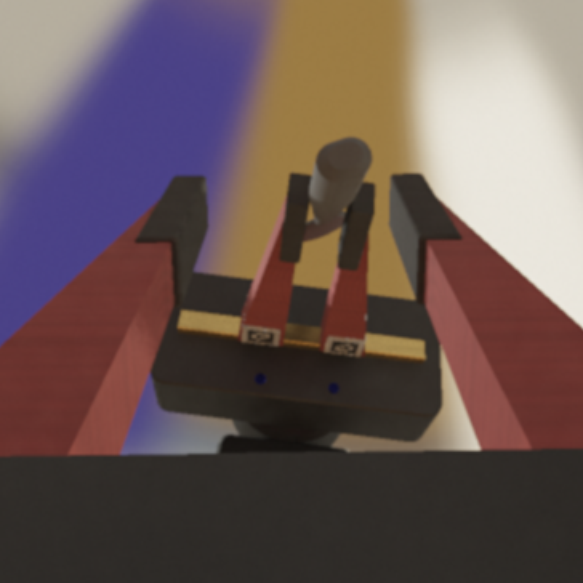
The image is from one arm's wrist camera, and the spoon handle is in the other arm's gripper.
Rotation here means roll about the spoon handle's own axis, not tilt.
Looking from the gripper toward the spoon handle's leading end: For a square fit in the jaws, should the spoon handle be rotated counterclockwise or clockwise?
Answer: Counterclockwise

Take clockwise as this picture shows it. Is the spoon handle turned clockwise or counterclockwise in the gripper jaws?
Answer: Counterclockwise

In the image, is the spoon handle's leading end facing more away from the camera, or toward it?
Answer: Toward
